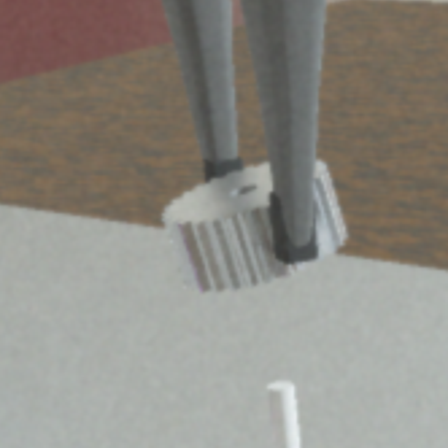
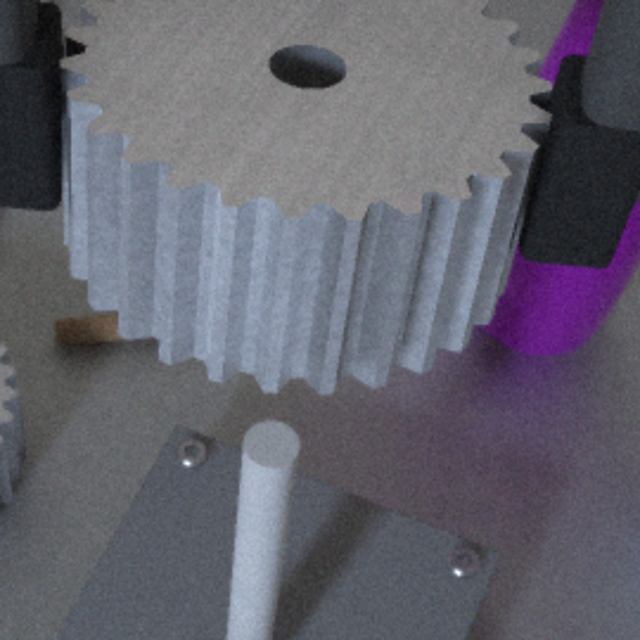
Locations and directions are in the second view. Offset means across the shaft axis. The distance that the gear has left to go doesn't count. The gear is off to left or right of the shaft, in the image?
Left
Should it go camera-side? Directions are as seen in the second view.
Yes.
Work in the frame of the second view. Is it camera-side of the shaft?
No.
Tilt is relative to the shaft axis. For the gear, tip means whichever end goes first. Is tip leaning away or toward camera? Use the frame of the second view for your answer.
toward
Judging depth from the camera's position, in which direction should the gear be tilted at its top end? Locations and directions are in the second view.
Toward the camera's position
